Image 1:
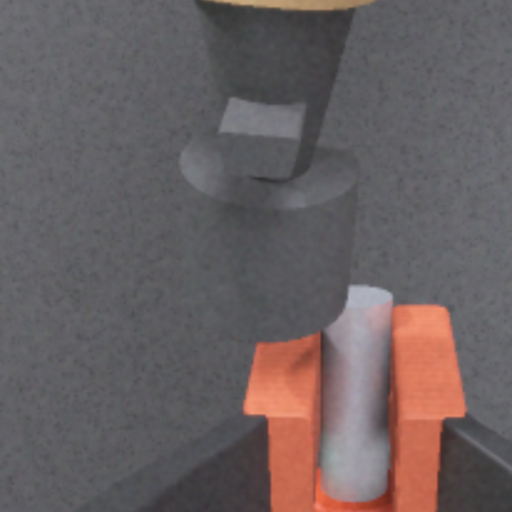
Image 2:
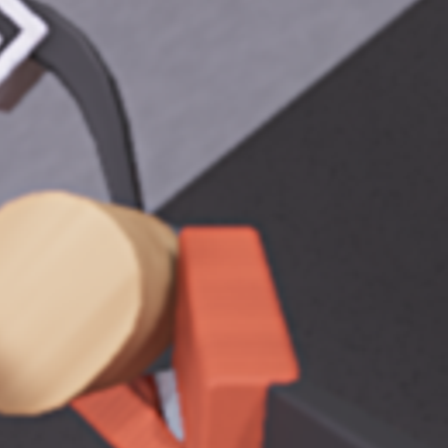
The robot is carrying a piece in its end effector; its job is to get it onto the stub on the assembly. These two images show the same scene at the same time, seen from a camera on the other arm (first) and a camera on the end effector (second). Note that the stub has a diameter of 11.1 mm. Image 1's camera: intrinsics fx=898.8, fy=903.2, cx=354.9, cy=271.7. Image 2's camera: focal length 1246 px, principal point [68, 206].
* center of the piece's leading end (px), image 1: [267, 291]
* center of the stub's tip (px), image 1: [356, 296]
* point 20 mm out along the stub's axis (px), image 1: [358, 167]
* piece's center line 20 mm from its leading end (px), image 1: [270, 159]
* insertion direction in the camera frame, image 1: [-0.01, 0.96, 0.28]
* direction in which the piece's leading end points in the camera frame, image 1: [-0.08, 0.81, 0.58]
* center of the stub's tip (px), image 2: [200, 413]
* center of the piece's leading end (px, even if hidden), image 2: [175, 296]
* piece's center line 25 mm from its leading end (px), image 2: [138, 298]
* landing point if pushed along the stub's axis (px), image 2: [171, 289]
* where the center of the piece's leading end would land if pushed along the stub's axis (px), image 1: [267, 334]
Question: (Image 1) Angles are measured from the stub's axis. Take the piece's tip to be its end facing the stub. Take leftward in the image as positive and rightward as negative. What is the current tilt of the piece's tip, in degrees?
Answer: 3°
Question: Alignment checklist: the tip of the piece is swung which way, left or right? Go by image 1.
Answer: left
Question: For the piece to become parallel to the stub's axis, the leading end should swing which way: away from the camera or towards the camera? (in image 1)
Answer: towards
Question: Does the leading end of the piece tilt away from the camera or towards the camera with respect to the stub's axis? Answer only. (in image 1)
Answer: away
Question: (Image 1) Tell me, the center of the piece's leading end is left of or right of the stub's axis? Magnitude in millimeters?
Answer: 12.9 mm left
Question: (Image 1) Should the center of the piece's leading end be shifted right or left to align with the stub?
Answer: right
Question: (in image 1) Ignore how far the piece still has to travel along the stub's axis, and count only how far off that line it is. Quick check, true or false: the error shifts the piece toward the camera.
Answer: True
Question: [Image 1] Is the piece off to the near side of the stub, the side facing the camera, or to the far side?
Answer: near
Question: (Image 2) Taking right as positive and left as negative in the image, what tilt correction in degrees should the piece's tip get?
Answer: -17°
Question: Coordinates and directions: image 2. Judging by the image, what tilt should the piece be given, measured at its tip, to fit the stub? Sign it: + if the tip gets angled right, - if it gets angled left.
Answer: -17°
